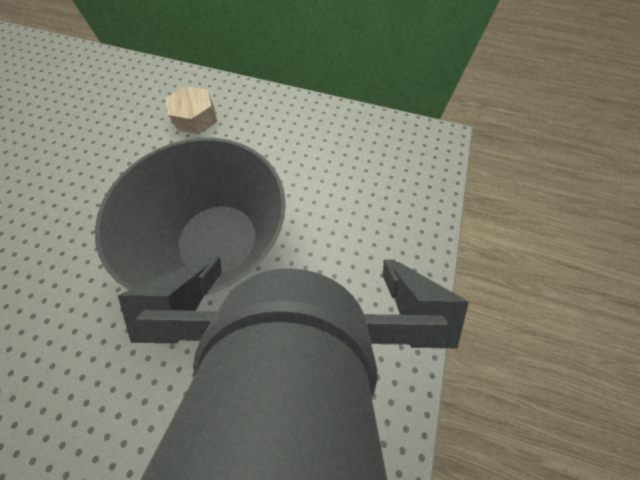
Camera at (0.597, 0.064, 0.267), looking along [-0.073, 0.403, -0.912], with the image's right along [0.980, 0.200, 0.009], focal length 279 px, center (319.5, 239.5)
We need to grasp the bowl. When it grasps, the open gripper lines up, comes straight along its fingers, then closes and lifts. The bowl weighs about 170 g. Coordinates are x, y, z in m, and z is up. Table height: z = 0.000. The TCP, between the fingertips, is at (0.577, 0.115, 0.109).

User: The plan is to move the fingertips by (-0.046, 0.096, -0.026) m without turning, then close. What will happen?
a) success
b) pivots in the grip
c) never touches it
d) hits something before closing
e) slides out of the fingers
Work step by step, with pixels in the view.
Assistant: Open fingertips: (218, 156) and (334, 158)
Their height above the table: 0.084 m
Way in: clear.
Between the pads: nothing. They close 0.021 m to the side of it.
Answer: c
